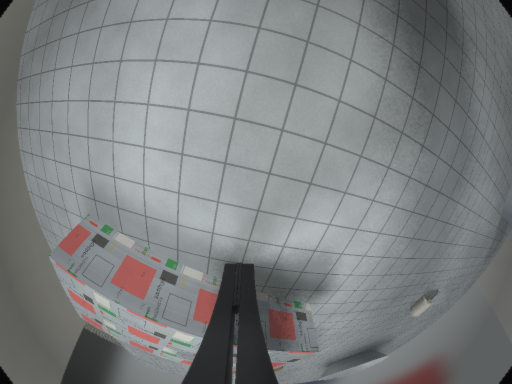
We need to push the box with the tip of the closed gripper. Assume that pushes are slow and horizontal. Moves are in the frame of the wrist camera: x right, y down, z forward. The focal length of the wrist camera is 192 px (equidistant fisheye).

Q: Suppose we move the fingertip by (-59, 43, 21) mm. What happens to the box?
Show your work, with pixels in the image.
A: The push goes from (240, 268) to (169, 301).
In the image, it goes mostly left.
The center of mass is at (179, 325). Projected to the push's height, it's at (182, 314).
The push's line passes above the center of mass.
Pushing left, above the center of mass, turns it counterclockwise.
Answer: It slides, and turns counterclockwise by about 20° (seen from above).

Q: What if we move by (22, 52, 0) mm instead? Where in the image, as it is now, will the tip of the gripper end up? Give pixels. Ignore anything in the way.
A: (275, 334)

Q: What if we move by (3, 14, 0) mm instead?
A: (244, 288)
